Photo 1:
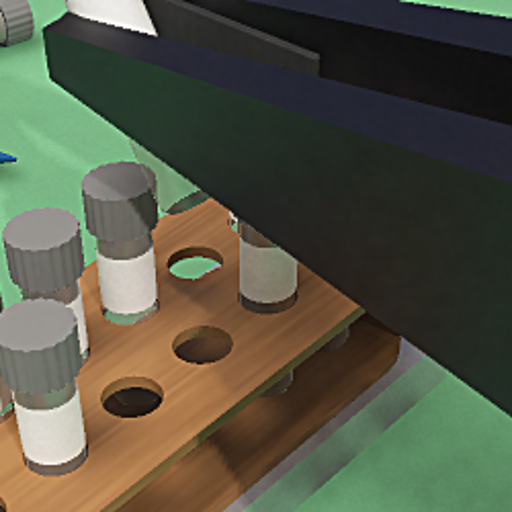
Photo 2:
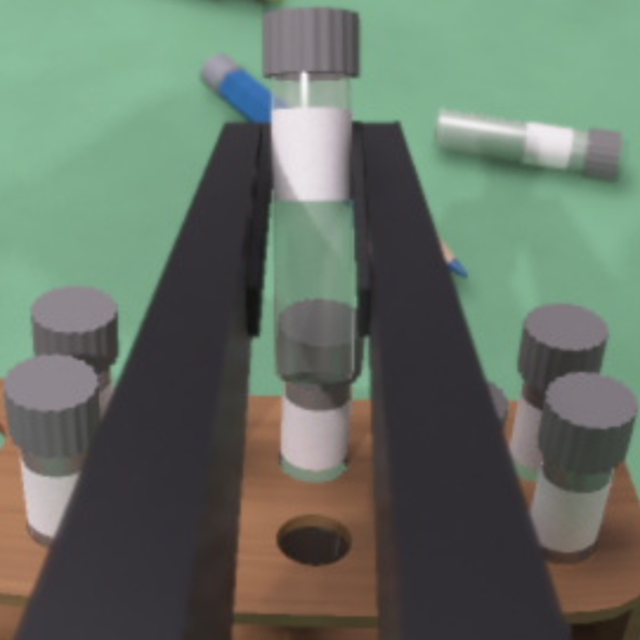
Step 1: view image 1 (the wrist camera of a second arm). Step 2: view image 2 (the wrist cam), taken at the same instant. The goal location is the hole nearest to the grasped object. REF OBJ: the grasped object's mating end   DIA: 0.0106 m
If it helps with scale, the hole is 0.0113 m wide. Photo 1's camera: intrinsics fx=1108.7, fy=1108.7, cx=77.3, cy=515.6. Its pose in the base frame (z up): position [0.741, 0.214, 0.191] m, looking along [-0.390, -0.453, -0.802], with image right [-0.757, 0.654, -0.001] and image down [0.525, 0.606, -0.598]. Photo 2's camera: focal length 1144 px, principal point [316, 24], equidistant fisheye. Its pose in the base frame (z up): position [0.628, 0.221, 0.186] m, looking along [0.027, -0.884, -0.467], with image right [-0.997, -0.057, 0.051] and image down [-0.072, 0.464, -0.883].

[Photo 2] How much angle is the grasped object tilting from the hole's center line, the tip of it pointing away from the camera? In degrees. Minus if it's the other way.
-27

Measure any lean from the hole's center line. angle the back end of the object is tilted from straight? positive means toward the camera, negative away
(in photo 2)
-27°

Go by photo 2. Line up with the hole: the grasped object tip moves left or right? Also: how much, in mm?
right, 1.4 mm

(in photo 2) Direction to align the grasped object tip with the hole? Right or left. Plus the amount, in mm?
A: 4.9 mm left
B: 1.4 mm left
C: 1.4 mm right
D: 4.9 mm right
C
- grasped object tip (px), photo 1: [192, 200]
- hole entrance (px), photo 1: [202, 344]
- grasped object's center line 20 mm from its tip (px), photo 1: [140, 84]
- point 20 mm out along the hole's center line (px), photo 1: [199, 252]
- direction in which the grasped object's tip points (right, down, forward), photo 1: [0.45, 0.79, 0.41]
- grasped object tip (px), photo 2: [314, 377]
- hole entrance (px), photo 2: [314, 539]
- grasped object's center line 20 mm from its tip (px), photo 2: [312, 229]
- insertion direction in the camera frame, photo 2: [-0.05, 0.95, 0.32]
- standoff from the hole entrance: 30.9 mm
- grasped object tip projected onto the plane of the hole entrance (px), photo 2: [304, 540]
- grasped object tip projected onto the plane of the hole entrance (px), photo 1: [198, 349]

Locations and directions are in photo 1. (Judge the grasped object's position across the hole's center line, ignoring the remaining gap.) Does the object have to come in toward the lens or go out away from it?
out

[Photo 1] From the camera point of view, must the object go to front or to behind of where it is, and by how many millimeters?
To behind, 1.3 mm
